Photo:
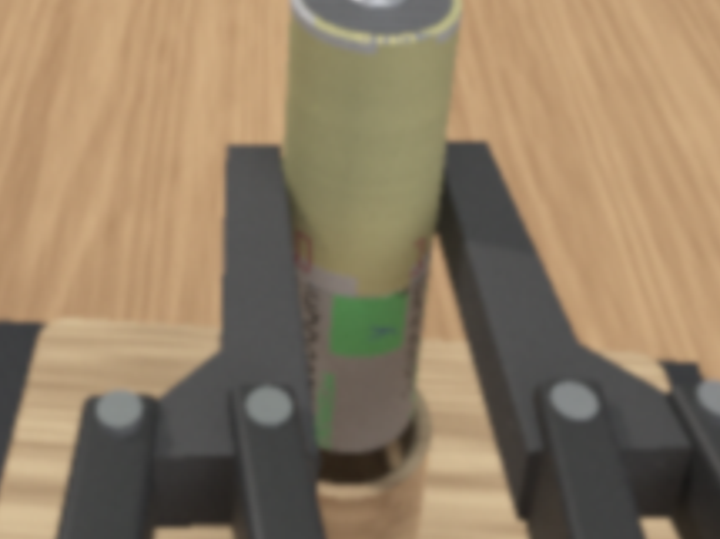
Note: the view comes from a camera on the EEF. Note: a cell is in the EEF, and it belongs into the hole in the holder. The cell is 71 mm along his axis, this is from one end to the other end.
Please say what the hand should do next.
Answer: It's lined up and straight, so guide it straight in.
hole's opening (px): (339, 416)
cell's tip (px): (342, 394)
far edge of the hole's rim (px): (344, 358)
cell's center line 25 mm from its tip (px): (353, 268)
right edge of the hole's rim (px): (415, 426)
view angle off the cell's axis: 41°
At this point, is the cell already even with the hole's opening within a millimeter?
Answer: no
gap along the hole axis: 5 mm
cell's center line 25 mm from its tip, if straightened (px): (353, 268)
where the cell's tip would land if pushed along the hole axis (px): (341, 417)
